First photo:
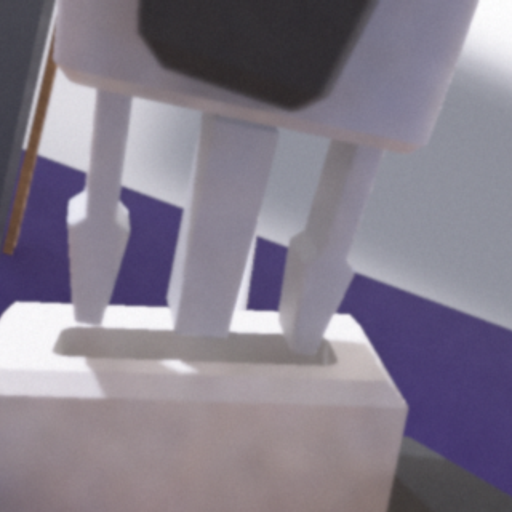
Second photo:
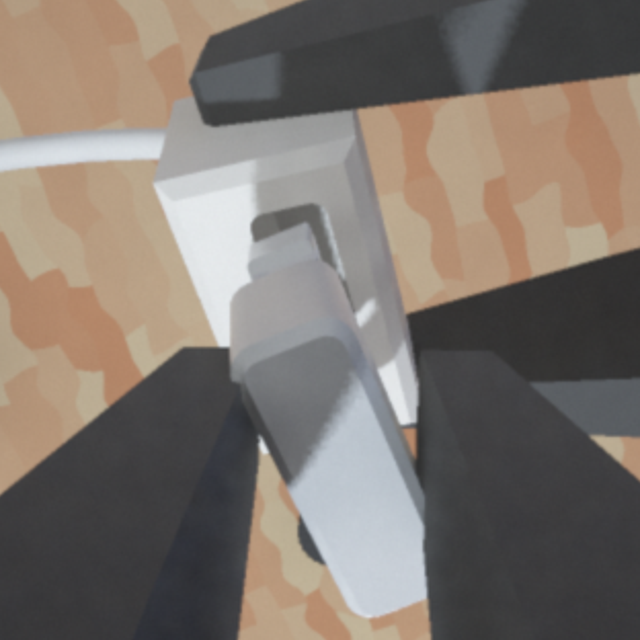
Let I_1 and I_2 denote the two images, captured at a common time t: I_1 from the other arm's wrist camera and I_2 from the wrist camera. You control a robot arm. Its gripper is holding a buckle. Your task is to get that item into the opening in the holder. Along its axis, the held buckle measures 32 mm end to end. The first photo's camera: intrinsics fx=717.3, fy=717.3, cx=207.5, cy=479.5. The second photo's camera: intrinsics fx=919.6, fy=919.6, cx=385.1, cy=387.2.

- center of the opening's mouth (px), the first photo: (195, 345)
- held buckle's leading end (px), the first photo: (195, 322)
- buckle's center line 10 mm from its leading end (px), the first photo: (219, 214)
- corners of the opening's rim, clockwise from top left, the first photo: (62, 325), (326, 334), (341, 366), (48, 356)
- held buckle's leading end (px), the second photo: (317, 323)
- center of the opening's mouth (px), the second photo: (316, 311)
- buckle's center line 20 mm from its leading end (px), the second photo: (336, 412)
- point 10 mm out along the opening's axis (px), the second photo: (318, 365)
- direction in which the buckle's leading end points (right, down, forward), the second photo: [-0.15, -0.47, 0.87]
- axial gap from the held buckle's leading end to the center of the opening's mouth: 2 mm
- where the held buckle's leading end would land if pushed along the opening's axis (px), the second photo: (316, 311)
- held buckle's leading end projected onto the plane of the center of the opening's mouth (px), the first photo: (194, 345)
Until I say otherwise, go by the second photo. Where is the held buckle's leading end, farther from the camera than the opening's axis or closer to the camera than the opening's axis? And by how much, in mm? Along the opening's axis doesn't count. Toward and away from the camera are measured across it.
0 mm
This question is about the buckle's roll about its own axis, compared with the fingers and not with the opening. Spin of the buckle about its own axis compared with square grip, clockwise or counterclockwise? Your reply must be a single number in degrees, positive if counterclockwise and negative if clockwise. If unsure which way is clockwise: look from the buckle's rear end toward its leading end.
22.1
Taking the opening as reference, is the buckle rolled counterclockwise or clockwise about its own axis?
counterclockwise
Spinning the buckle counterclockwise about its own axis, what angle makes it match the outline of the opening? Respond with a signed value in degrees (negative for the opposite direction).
-7.0
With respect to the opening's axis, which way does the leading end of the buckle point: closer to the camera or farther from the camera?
farther
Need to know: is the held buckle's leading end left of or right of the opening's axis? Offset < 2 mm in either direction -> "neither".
neither
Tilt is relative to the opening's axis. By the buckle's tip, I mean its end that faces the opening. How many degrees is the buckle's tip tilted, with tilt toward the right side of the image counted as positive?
-4.2°
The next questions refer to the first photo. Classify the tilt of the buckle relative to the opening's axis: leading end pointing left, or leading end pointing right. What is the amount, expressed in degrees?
9.6 deg left
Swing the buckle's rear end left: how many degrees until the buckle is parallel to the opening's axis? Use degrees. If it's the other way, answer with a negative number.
9.6
